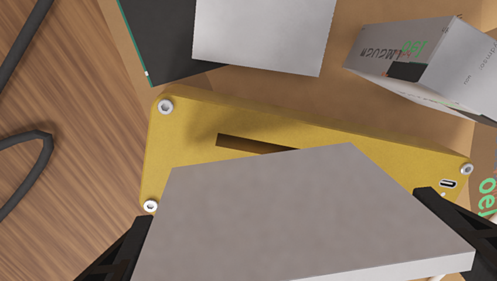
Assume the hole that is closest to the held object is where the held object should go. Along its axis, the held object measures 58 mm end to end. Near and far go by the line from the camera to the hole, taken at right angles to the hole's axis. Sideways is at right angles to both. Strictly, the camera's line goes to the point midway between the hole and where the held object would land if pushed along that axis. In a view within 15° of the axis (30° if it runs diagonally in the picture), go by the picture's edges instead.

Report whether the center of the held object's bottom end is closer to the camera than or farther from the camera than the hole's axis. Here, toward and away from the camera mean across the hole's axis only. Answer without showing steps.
closer
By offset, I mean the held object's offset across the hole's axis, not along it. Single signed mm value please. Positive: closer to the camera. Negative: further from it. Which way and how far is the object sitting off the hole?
10
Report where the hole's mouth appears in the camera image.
(295, 154)
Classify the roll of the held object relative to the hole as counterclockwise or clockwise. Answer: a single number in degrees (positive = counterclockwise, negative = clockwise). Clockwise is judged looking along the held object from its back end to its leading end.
+20.8
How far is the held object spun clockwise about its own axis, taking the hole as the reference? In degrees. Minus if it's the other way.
-20.8
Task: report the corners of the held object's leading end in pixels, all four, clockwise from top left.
(172, 167), (350, 141), (349, 154), (175, 179)
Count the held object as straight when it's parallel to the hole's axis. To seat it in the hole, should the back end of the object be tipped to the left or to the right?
right
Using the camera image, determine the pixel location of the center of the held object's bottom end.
(262, 160)
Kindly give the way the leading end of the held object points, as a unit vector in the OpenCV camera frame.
[-0.08, -0.37, 0.92]
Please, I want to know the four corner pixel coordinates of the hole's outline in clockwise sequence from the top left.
(217, 132), (369, 162), (364, 173), (215, 145)
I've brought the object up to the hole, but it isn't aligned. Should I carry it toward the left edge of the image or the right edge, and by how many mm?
The right edge, 13 mm
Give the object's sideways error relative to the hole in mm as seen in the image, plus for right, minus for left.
-13 mm
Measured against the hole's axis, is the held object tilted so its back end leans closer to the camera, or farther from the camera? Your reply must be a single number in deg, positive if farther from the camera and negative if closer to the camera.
+0.5
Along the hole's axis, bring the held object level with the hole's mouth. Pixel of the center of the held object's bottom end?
(258, 149)
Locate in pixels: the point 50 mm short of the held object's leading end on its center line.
(292, 257)
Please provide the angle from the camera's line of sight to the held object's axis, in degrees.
26.4°
